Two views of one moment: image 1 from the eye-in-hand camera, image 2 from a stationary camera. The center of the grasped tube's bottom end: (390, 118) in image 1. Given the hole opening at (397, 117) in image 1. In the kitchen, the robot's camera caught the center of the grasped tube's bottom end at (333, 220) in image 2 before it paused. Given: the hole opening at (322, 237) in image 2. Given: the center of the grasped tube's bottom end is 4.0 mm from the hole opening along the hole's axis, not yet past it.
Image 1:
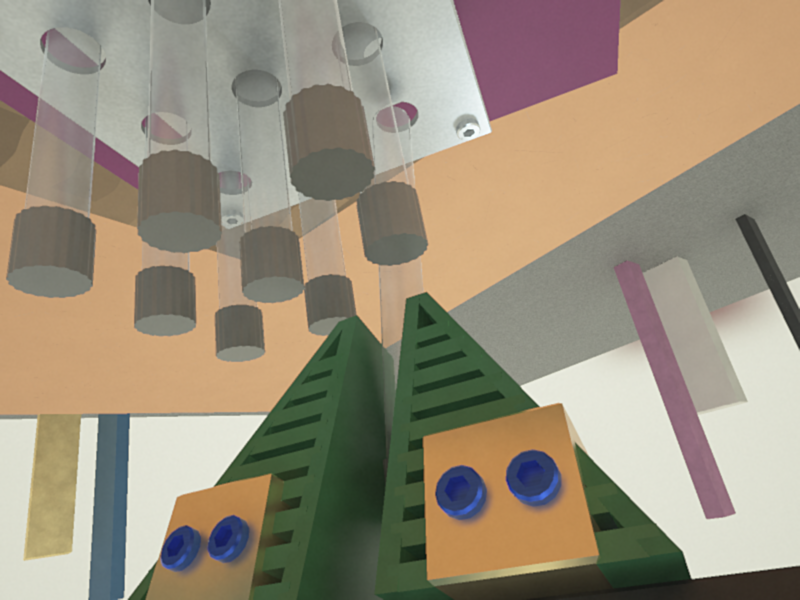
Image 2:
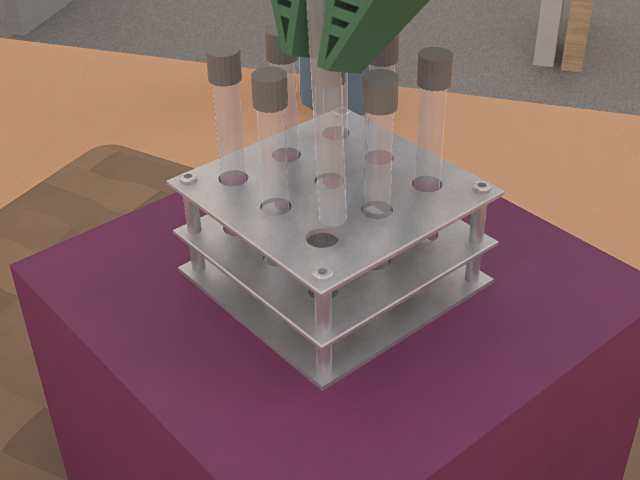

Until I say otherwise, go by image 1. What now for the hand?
Swing the grasped tube's tail end 6.4° to the right, pivoting on its leading end. Move the grasped tube 1.6 mm to the right and 4.7 mm away from the viewer. Then slide it straight in.
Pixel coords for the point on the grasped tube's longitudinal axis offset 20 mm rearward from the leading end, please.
(395, 192)
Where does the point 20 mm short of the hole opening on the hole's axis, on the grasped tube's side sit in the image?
(412, 186)
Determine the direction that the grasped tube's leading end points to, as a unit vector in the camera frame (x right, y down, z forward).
[-0.06, -0.92, 0.40]
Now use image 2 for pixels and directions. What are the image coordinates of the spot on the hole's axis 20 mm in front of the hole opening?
(321, 183)
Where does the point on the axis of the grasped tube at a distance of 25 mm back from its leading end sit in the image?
(329, 146)
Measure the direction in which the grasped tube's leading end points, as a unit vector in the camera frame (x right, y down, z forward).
[0.05, 0.86, 0.50]
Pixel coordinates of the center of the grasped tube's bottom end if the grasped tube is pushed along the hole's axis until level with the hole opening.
(333, 231)
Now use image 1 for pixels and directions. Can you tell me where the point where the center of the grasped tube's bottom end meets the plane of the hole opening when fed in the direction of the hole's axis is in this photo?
(387, 105)
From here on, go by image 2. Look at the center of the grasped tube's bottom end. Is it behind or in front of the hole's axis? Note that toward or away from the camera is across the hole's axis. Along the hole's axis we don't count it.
behind
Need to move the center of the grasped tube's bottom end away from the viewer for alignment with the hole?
no
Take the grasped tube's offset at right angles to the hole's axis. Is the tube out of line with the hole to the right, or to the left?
right
